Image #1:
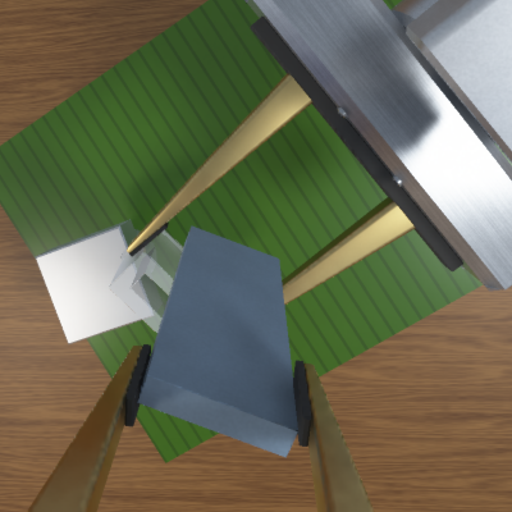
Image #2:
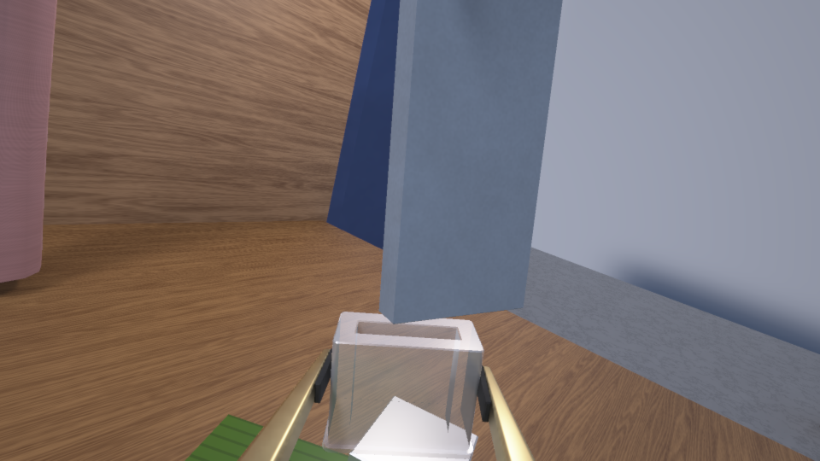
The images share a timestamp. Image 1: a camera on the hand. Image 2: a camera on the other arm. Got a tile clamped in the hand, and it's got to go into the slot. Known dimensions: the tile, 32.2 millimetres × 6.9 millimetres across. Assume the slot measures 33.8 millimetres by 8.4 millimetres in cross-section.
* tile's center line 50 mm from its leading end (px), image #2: (479, 63)
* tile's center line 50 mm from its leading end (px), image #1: (225, 322)
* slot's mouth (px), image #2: (408, 329)
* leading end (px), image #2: (454, 310)
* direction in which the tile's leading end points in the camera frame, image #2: [-0.08, 0.98, 0.16]
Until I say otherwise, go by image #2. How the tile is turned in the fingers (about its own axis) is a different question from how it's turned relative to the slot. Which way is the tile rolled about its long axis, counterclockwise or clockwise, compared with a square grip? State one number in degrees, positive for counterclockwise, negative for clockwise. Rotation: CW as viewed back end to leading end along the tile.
-16.1
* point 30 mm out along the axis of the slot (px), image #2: (417, 242)
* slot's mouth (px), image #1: (167, 309)
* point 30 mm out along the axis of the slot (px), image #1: (159, 344)
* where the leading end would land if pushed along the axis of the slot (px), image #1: (231, 228)
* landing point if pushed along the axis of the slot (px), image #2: (440, 418)
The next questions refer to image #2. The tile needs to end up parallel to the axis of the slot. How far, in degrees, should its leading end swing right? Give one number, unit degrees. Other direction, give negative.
-1.3
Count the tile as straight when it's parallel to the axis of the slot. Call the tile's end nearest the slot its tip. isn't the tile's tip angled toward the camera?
yes
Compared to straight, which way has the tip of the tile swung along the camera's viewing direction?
Toward the camera
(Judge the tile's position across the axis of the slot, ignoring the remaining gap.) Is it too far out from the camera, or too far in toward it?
Too far in toward the camera, 40.5 mm.
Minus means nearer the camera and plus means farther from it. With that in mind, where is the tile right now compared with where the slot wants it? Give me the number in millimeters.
-40.5 mm
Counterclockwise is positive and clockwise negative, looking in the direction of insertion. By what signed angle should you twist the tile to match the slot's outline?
-24.5°
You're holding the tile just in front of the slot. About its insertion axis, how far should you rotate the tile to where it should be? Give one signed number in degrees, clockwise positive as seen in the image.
+24.5°
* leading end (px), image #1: (231, 250)
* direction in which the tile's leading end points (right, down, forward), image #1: [0.08, -0.24, 0.97]
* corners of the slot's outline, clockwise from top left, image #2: (358, 320), (456, 327), (460, 339), (355, 332)
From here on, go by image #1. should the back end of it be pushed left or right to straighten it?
right
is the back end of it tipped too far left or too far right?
left
